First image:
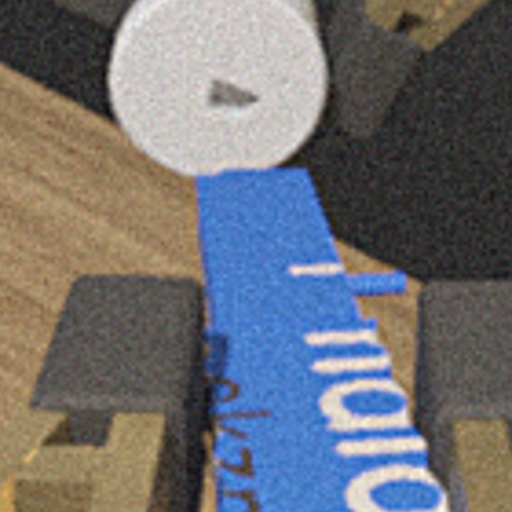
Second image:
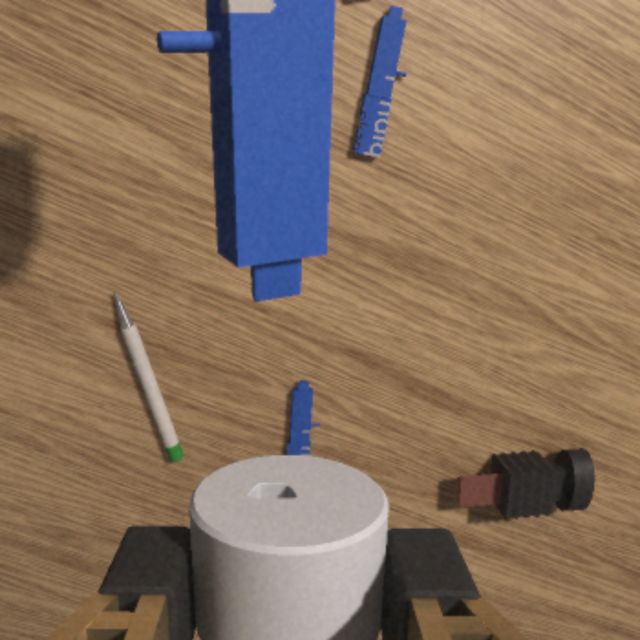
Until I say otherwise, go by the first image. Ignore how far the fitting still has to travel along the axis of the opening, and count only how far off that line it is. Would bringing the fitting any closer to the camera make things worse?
Yes
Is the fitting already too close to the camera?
Yes
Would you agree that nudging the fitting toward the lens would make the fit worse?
Yes
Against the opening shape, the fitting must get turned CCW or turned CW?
CW
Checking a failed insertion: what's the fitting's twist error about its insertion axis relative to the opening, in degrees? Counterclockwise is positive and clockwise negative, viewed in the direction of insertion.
27°
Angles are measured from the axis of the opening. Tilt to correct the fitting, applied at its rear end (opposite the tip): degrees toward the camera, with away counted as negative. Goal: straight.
-8°
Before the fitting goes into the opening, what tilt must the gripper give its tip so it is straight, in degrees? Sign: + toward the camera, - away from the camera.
+8°
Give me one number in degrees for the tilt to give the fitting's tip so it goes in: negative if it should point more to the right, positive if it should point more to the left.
-4°
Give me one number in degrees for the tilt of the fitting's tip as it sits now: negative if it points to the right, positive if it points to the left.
+4°
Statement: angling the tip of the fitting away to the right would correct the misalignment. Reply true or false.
true
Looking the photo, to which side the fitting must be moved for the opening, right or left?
Left
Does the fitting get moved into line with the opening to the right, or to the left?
left
